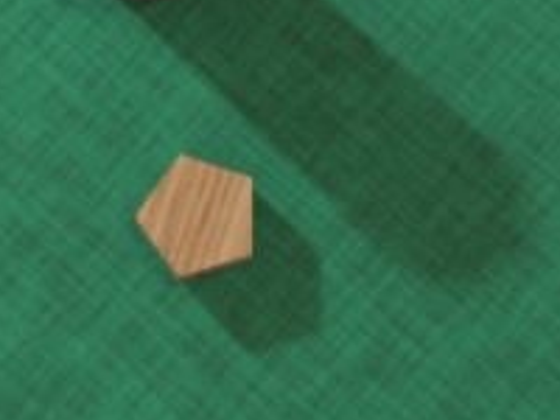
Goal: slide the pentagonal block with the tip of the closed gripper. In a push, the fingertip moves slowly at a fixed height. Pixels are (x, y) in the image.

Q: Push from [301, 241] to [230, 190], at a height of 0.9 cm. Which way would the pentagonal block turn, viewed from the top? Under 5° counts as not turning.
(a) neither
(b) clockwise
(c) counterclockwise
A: c
